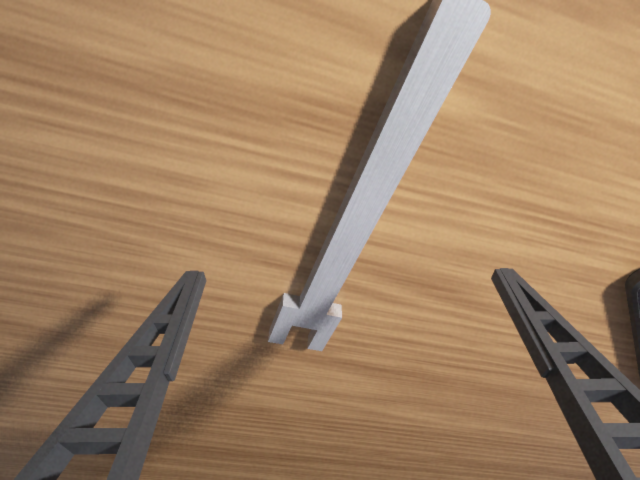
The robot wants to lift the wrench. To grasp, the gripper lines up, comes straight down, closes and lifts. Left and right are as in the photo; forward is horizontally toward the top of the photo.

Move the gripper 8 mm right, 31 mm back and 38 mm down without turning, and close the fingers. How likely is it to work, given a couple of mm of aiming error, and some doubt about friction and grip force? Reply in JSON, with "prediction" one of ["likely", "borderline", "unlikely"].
{"prediction": "likely"}

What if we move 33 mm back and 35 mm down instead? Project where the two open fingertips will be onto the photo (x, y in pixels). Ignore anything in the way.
[238, 268] and [441, 266]

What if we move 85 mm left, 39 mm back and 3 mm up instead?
[10, 351] and [250, 349]

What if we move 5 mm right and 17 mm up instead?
[207, 317] and [529, 315]

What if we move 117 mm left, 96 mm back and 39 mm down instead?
[58, 340] and [219, 338]
